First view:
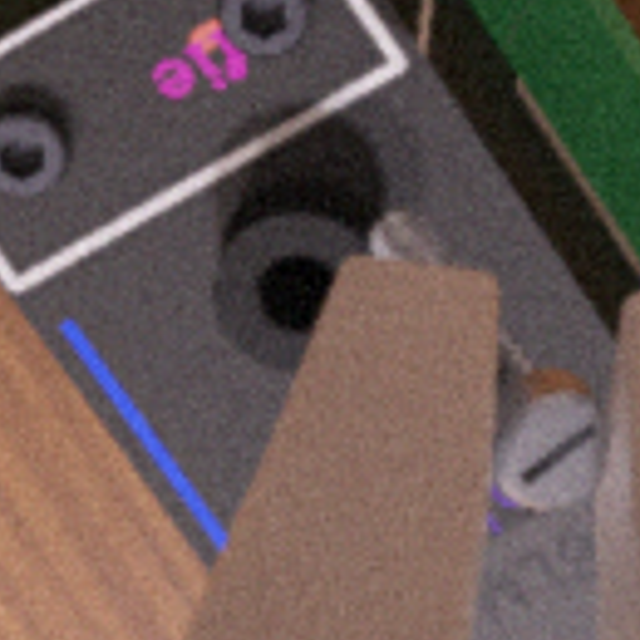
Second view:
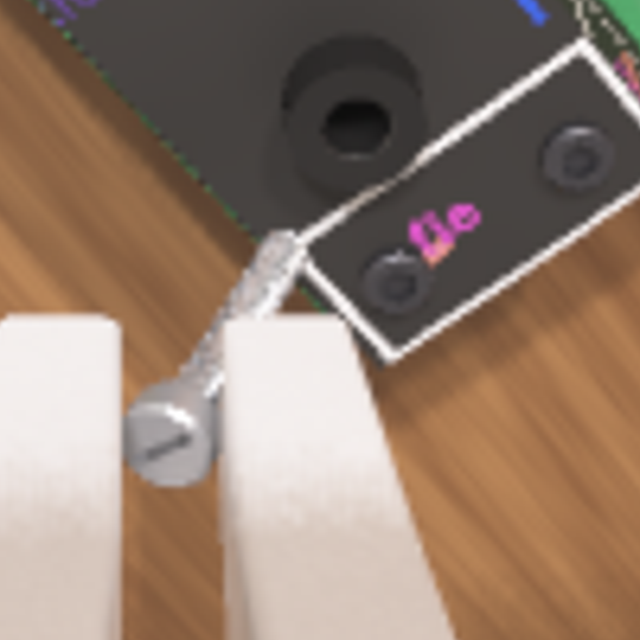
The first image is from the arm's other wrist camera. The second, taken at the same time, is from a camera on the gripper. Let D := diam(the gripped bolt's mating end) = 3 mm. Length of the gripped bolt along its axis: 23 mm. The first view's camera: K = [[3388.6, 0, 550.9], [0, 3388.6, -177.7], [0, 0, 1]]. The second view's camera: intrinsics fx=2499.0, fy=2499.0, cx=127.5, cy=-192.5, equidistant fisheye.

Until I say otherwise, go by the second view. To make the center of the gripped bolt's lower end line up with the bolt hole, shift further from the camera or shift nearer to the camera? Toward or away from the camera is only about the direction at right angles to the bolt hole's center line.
Nearer

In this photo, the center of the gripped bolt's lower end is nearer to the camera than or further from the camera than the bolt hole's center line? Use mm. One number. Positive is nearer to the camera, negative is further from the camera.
-5.2

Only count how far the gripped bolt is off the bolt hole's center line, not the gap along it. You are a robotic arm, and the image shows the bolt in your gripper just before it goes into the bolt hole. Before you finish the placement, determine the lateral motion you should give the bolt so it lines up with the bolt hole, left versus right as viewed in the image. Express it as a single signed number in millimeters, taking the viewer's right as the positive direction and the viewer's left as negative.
+5.4 mm

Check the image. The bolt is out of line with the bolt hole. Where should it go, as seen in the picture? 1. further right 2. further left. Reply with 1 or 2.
1

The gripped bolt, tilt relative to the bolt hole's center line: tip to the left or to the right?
Right

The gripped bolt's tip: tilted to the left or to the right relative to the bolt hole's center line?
Right
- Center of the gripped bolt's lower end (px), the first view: (397, 235)
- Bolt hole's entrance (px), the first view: (299, 294)
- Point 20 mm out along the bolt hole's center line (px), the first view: (267, 479)
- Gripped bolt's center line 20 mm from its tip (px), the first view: (536, 424)
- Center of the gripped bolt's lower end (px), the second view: (286, 249)
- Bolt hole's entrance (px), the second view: (357, 129)
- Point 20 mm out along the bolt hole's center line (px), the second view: (386, 297)
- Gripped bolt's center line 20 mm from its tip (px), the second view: (179, 422)
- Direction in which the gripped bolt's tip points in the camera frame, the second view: [0.35, -0.34, 0.87]
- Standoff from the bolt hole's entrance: 4.7 mm
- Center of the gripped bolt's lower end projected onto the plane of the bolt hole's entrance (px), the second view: (282, 212)
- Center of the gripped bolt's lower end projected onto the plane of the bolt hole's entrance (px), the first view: (401, 198)
